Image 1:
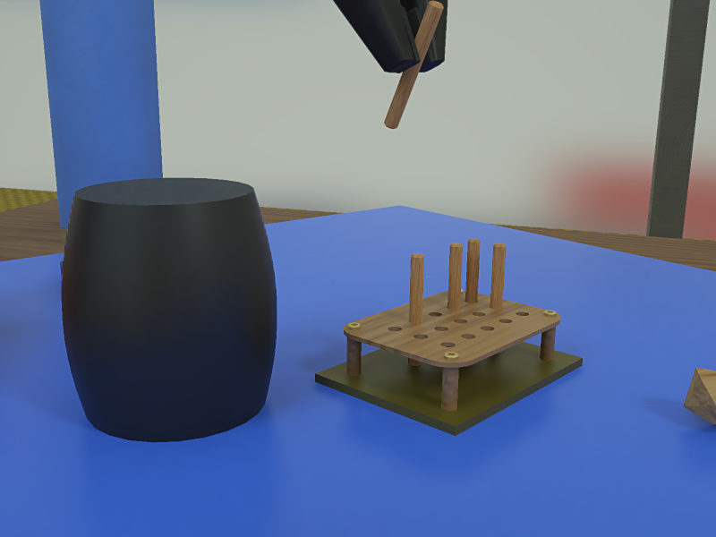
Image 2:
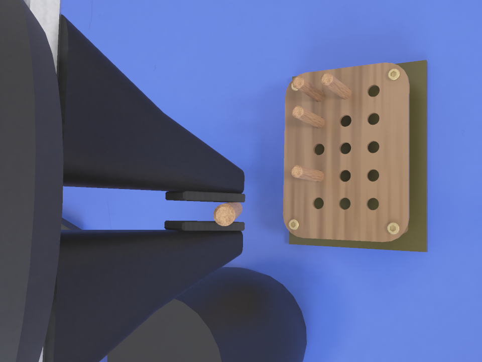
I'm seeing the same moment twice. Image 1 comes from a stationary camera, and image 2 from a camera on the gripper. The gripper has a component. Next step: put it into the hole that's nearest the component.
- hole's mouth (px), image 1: (394, 328)
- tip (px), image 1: (390, 126)
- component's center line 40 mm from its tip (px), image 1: (435, 6)
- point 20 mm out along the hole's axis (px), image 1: (396, 272)
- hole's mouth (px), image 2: (318, 203)
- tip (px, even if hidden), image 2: (234, 208)
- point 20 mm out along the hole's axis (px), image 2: (300, 201)
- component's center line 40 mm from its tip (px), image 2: (224, 214)
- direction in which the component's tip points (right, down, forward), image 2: [0.04, 0.02, 1.00]
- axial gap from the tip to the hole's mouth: 69 mm
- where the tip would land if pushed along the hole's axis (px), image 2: (316, 211)
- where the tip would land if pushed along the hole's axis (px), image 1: (386, 330)
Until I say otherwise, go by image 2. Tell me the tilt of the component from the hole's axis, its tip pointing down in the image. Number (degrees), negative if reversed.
-1
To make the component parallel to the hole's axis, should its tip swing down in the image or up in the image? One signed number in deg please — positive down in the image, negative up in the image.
+1
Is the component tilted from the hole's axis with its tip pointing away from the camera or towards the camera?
away
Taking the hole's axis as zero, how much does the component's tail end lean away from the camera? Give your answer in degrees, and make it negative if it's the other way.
-27
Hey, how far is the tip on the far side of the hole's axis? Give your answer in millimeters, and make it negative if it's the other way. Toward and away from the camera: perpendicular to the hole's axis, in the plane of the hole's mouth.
+1
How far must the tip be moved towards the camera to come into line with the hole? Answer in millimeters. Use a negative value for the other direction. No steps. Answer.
+1
